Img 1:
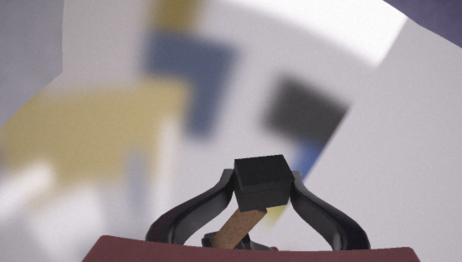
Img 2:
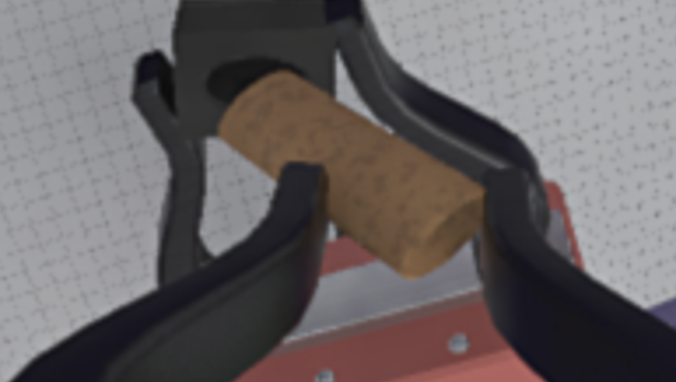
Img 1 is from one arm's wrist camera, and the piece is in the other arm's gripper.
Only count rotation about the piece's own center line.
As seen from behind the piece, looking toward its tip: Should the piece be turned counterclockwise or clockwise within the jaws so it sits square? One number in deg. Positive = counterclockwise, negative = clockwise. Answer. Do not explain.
-27
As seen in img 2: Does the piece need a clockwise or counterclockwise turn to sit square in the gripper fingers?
clockwise
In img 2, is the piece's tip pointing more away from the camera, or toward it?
away
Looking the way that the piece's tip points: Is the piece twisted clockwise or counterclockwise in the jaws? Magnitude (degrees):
counterclockwise, 27°
